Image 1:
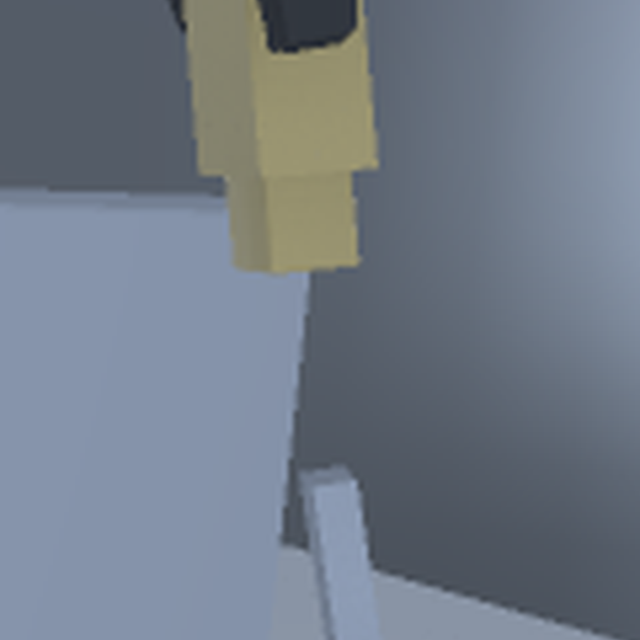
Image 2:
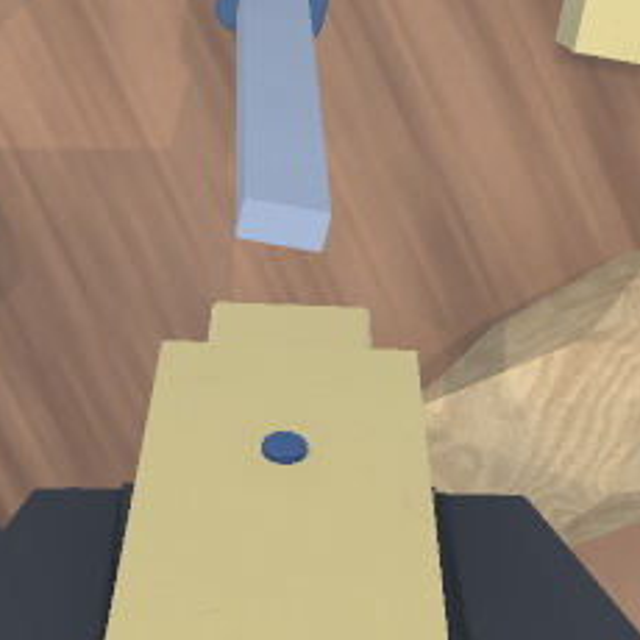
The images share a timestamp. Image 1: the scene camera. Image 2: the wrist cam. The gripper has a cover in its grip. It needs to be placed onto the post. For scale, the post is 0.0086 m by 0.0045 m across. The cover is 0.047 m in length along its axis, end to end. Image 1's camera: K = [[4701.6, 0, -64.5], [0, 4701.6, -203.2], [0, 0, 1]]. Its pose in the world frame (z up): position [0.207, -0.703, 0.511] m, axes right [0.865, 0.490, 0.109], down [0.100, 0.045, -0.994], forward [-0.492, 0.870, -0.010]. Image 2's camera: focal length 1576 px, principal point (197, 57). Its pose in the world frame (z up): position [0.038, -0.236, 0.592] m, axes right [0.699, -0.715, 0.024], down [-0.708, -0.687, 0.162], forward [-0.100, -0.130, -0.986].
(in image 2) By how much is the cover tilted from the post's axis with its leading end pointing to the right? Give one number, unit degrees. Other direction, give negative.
3
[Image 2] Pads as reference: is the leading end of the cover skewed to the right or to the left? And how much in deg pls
right, 3 degrees
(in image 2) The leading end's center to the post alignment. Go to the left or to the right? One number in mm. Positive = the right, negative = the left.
0.0
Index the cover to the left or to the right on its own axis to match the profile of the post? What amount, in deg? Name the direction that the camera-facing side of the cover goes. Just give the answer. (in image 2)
right, 11 degrees
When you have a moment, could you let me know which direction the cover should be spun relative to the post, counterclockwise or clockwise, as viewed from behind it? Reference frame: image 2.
Clockwise
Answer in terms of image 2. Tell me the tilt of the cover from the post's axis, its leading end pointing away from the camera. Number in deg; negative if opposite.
5
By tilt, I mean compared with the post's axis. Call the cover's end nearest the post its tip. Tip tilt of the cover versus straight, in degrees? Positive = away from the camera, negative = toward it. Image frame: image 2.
+5°
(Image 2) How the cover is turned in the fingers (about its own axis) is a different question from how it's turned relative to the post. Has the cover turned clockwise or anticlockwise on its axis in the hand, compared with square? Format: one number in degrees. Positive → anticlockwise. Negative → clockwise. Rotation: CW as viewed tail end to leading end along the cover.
0
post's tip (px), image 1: (327, 476)
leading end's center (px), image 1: (295, 267)
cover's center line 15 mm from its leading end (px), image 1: (282, 117)
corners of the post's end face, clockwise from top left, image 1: (299, 473), (343, 465), (357, 479), (312, 487)
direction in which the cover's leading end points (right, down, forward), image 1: [0.09, 1.00, -0.04]
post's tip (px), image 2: (283, 225)
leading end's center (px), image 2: (289, 351)
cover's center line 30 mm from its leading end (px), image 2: (280, 577)
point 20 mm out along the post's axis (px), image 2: (289, 343)
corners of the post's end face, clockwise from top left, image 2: (244, 197), (331, 213), (321, 252), (235, 237)
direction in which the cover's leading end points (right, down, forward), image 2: [0.08, -0.33, 0.94]
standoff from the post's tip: 21.1 mm
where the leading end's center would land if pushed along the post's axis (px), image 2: (283, 225)
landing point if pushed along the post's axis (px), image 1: (327, 476)
